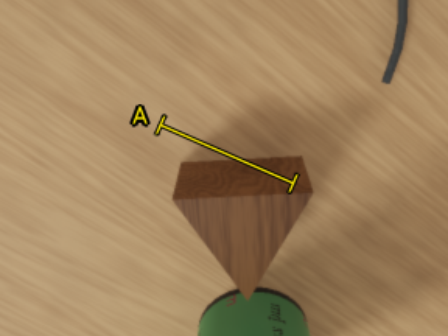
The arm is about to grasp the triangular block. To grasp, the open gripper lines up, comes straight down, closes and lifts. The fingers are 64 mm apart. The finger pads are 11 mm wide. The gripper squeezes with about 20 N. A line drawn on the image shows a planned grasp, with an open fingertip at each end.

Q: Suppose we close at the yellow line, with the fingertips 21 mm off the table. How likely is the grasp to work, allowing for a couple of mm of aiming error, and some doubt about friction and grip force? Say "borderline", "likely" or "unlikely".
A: unlikely
